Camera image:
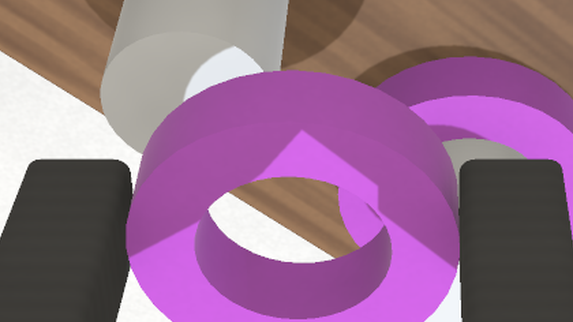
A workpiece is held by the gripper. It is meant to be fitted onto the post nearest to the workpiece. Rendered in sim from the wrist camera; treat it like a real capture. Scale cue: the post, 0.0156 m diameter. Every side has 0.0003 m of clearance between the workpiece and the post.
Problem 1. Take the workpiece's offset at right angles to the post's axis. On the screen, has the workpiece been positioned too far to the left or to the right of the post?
It has been positioned too far to the right.
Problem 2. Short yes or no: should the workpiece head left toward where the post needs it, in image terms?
Yes
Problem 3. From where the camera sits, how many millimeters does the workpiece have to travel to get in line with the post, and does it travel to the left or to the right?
10.6 mm, to the left
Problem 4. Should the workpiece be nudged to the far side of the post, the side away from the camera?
No
